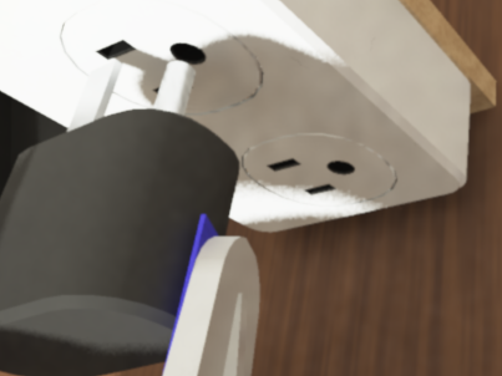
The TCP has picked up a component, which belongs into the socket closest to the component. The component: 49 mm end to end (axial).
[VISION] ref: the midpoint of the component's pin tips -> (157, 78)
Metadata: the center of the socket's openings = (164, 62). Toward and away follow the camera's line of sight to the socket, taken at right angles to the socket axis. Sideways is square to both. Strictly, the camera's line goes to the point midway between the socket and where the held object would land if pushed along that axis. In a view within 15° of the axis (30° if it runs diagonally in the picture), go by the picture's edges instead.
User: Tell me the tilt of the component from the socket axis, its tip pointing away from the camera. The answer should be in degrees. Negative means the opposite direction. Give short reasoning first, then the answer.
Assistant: If it were straight, the component would be seen about 58° from end-on
It's seen about 53° from end-on
Its rear end leans 58 - 53 = 5° closer to the camera, so its tip points farther from the camera
=> +5
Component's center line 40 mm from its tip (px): (90, 287)
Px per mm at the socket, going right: 6.1
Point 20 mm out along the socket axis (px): (133, 158)
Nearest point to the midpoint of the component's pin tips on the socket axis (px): (159, 79)
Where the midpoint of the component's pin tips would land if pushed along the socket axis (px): (162, 62)
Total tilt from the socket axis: 5 degrees
